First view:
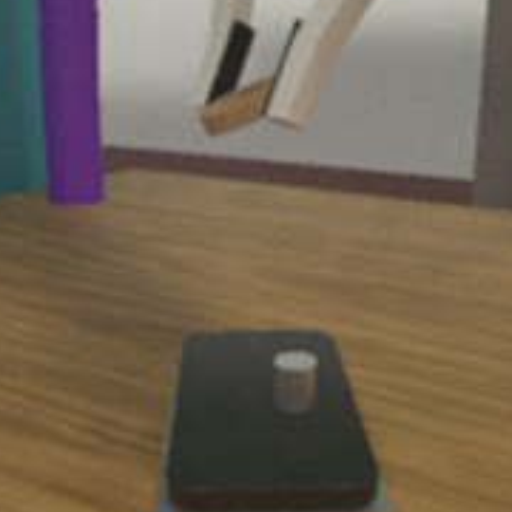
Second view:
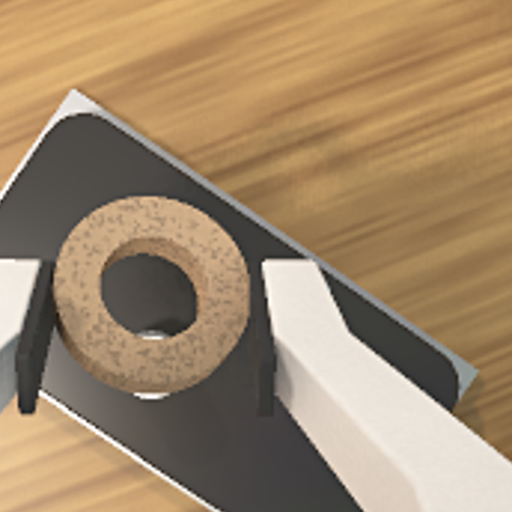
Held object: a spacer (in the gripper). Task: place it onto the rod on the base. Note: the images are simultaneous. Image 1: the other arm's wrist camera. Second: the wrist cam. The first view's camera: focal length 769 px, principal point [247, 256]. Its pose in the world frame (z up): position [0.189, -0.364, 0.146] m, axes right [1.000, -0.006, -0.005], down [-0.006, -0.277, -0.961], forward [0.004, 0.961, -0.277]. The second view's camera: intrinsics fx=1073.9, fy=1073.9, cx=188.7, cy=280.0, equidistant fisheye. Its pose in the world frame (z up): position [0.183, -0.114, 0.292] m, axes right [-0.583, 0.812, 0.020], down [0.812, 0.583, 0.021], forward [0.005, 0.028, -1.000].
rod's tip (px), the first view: [295, 360]
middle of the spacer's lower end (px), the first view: [250, 114]
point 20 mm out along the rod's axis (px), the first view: [296, 309]
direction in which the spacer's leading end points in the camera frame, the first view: [0.41, 0.85, 0.33]
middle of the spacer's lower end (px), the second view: [146, 302]
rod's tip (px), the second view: [150, 367]
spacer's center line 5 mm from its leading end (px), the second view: [151, 291]
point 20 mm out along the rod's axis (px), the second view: [149, 376]
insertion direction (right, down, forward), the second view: [-0.02, -0.02, 1.00]
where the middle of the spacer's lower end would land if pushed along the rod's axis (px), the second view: [154, 287]
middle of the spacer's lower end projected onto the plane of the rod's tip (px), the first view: [251, 373]
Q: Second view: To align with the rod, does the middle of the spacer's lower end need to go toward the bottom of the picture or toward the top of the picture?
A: down
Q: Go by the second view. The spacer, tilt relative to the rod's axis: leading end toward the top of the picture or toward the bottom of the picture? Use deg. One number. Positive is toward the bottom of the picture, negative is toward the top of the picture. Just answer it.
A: 22
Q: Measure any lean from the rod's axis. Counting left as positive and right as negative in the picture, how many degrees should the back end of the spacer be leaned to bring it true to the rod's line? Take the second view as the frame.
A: 10°
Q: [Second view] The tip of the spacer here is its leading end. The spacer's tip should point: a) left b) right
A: b
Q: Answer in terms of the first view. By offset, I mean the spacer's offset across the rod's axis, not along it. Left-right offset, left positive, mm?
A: 16 mm
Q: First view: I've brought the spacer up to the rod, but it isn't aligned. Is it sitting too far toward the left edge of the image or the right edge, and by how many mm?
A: The left edge, 16 mm
